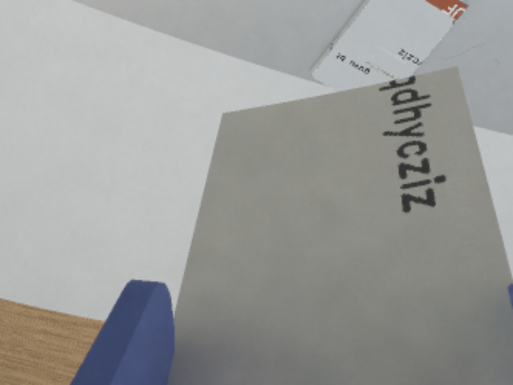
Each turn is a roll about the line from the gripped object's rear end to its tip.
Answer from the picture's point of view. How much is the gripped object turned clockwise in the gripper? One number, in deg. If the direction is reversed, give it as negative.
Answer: -13.9
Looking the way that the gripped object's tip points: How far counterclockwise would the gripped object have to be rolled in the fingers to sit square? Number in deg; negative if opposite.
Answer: -13.9
